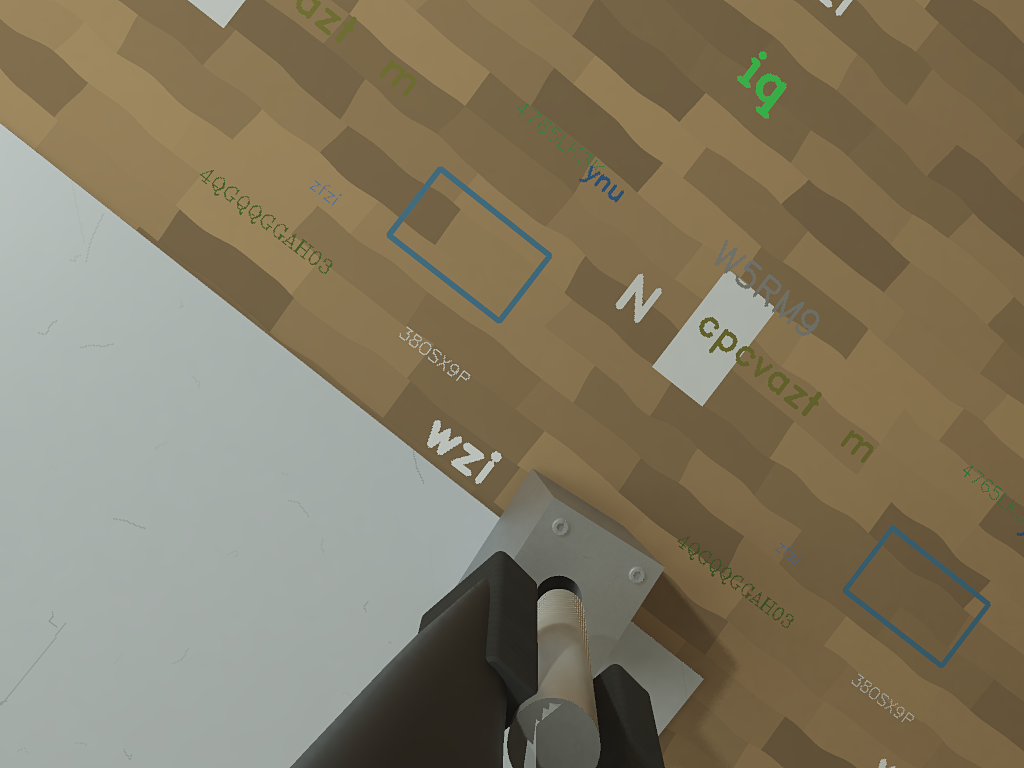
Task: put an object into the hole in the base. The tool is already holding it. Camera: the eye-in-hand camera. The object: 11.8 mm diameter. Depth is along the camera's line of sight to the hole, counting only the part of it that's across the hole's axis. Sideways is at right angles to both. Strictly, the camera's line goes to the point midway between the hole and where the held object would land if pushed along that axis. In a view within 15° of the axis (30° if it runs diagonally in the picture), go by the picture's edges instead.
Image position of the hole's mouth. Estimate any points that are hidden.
(558, 599)

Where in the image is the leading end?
(559, 613)

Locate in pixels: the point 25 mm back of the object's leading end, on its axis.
(558, 633)

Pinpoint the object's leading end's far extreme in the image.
(568, 634)

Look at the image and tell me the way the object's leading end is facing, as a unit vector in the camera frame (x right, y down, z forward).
[0.06, 0.09, 0.99]

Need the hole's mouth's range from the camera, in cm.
24.2 cm

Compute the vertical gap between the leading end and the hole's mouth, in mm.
19.6

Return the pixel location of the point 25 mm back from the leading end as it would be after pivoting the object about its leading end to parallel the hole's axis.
(576, 650)

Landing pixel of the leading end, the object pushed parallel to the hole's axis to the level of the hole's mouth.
(548, 590)

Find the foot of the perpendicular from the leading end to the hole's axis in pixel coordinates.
(569, 623)

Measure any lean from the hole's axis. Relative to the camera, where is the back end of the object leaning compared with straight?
Toward the camera

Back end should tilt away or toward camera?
away

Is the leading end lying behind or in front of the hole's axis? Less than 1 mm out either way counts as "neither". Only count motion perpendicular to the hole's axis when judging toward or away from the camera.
In front

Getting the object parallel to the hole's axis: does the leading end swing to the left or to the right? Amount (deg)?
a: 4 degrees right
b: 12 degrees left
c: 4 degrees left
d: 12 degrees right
c

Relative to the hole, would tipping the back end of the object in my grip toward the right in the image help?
Yes
